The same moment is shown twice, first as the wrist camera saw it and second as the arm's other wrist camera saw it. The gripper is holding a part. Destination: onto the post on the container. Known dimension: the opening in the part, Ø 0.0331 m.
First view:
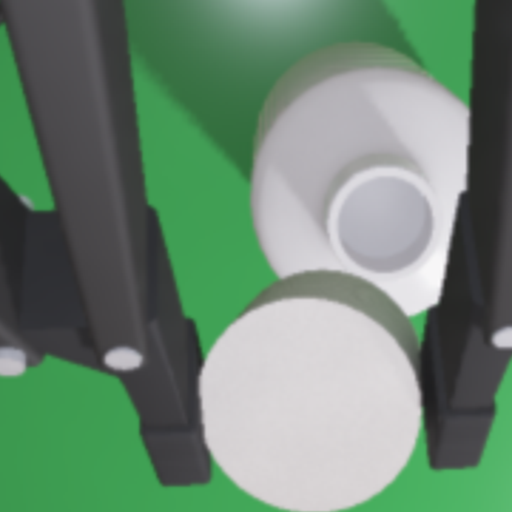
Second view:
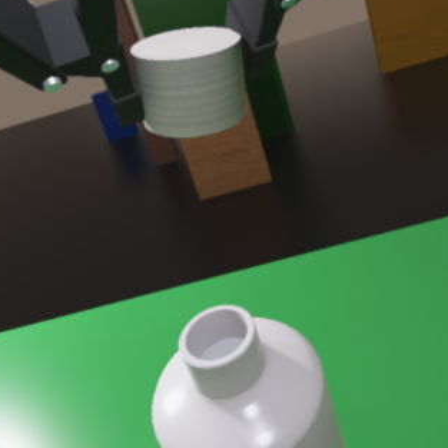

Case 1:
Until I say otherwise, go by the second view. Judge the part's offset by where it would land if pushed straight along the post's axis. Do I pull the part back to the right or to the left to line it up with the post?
left

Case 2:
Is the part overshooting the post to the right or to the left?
right

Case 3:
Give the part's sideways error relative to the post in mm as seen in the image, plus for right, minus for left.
+20 mm

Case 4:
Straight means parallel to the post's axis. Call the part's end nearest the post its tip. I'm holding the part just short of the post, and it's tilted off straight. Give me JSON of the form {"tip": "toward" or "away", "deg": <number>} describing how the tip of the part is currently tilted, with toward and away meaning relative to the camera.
{"tip": "away", "deg": 6}

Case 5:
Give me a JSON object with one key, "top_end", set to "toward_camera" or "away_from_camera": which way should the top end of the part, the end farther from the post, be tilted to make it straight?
{"top_end": "away_from_camera"}

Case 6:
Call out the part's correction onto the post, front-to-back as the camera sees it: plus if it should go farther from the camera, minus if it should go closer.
-6 mm

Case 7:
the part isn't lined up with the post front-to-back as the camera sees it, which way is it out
back, away from the camera

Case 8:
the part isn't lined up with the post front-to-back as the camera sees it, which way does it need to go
forward, toward the camera

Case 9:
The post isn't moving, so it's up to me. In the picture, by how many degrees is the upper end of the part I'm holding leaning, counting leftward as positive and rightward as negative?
-9°
